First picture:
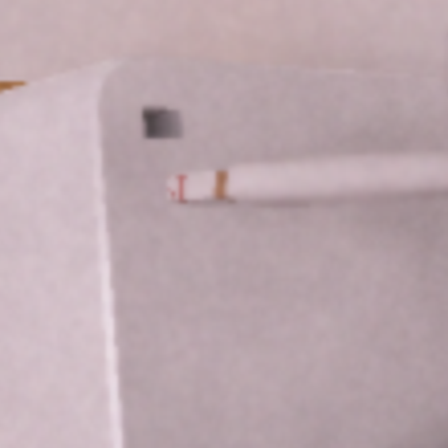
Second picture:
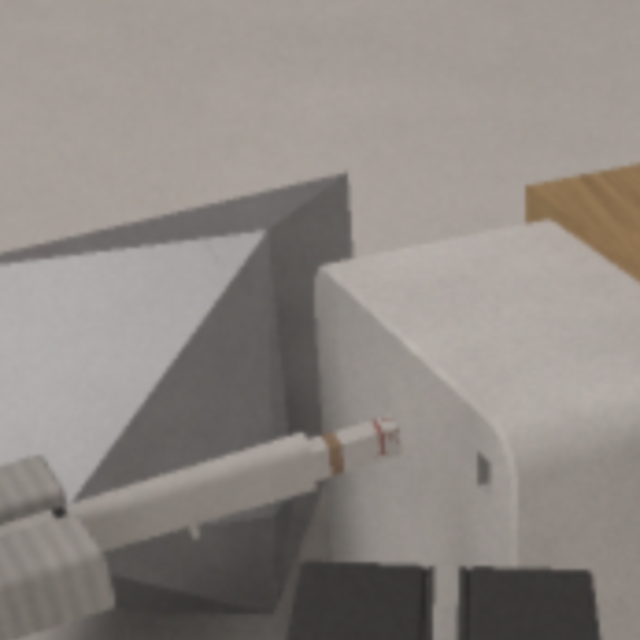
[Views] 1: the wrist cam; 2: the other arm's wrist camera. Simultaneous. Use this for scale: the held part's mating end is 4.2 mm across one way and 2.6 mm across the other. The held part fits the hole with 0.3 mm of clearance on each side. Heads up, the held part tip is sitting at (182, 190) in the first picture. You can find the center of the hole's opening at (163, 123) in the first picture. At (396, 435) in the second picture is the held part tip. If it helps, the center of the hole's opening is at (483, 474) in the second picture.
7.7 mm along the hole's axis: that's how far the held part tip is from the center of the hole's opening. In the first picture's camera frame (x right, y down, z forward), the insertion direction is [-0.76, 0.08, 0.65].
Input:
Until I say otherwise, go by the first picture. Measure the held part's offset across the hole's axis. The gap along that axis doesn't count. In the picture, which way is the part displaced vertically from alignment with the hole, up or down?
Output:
Down
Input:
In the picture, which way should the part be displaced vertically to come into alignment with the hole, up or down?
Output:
Up
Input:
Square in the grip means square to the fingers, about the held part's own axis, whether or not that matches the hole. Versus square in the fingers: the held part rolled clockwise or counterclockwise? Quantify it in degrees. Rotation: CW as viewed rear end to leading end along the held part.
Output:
clockwise, 8°
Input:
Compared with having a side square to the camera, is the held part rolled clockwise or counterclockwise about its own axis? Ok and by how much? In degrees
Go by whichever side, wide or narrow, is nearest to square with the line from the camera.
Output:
Can't tell exactly from this view: somewhere between 26° clockwise and 3° counterclockwise. A closer look or another angle would help.
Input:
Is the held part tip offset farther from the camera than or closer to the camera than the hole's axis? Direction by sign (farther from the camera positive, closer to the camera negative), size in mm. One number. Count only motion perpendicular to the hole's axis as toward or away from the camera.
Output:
-4.8
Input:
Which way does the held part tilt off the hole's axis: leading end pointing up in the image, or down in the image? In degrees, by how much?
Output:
up, 4°
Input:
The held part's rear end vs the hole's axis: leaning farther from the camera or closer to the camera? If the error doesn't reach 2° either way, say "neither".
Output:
farther
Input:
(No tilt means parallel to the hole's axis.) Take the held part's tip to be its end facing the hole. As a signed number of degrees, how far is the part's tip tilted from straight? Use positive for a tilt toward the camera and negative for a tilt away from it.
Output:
+5°
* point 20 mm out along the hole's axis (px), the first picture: (279, 96)
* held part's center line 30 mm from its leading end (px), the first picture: (404, 176)
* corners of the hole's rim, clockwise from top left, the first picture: (142, 107), (181, 109), (183, 139), (144, 138)
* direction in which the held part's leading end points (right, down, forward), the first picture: [-0.82, 0.03, 0.58]
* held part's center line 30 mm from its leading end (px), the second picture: (154, 507)
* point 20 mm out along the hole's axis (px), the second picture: (328, 514)
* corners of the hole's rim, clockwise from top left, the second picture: (477, 450), (489, 462), (490, 498), (477, 485)
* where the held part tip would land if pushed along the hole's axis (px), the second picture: (454, 421)
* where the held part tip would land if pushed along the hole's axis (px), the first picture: (140, 198)
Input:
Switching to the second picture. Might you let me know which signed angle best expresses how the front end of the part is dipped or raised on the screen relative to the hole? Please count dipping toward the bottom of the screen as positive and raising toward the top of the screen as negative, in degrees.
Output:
-3°
